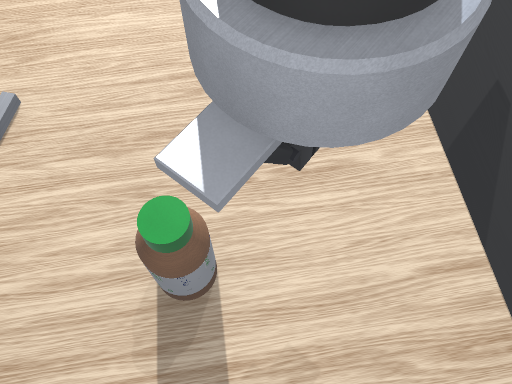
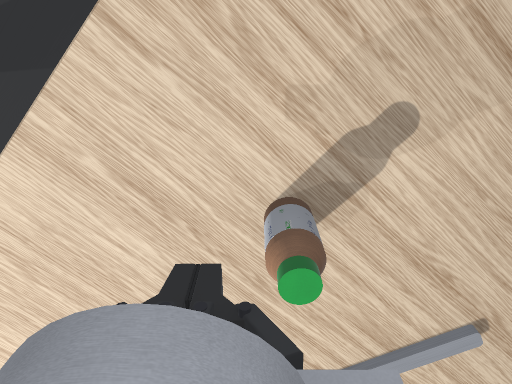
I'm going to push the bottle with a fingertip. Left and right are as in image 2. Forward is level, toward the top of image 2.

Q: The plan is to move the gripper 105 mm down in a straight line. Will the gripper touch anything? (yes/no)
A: no
